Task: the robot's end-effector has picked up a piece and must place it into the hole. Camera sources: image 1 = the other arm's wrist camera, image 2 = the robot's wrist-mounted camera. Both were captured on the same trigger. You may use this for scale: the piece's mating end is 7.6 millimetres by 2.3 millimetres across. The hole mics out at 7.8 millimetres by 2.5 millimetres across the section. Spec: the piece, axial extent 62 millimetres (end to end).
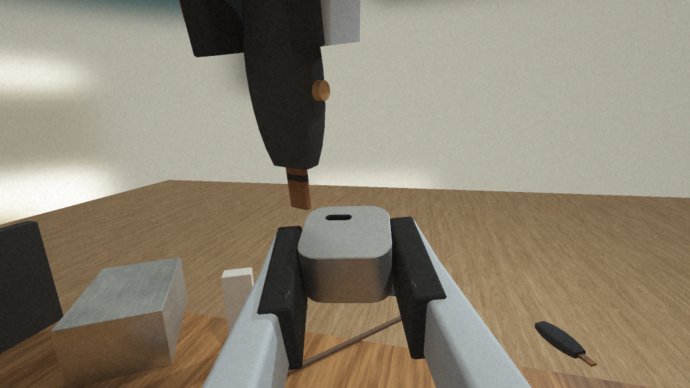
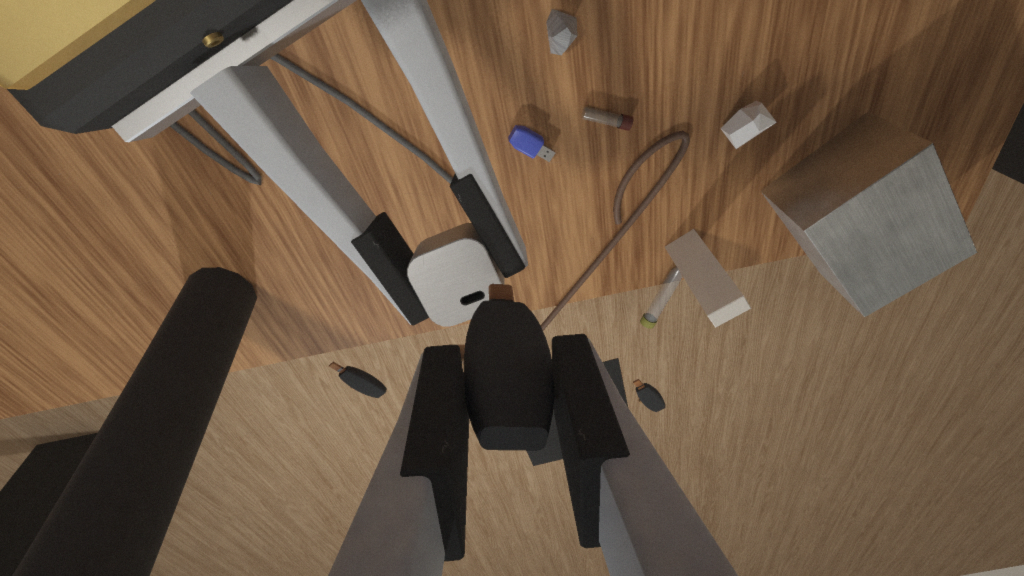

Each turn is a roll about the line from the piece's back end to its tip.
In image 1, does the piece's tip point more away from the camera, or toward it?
away

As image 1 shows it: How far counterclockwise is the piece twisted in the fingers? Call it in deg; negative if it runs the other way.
-9
